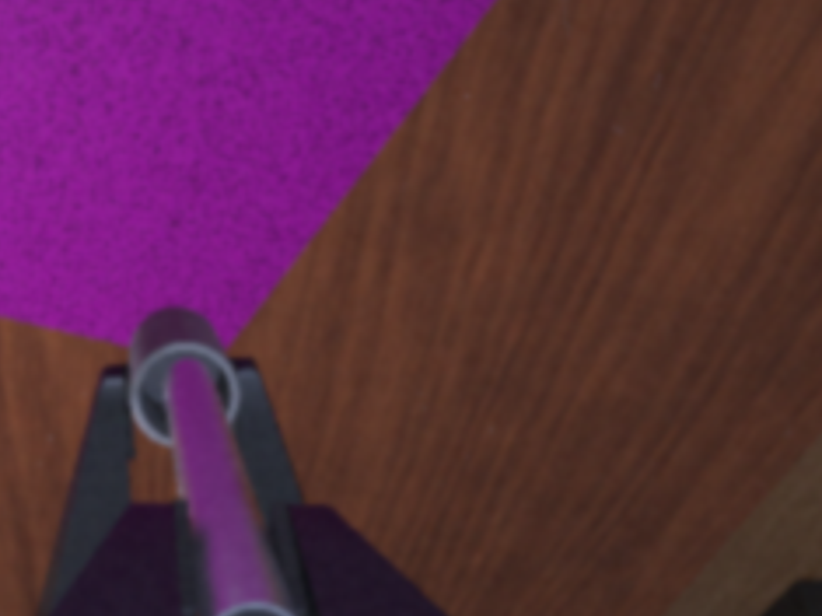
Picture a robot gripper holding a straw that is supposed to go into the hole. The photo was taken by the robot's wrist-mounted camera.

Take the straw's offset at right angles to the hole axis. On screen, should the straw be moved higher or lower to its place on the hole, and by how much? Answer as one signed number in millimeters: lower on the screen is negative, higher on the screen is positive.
-4.4 mm
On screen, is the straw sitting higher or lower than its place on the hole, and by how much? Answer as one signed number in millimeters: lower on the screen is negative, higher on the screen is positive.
+4.4 mm
